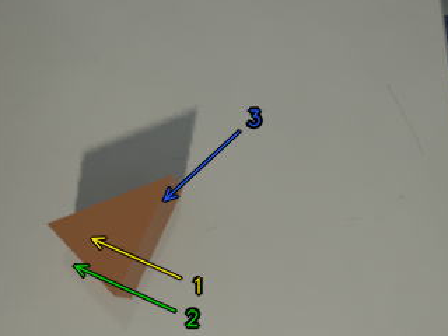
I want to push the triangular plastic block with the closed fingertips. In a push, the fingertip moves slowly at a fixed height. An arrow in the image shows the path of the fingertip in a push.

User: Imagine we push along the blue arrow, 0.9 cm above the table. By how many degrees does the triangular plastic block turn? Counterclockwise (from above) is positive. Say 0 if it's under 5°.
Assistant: 0
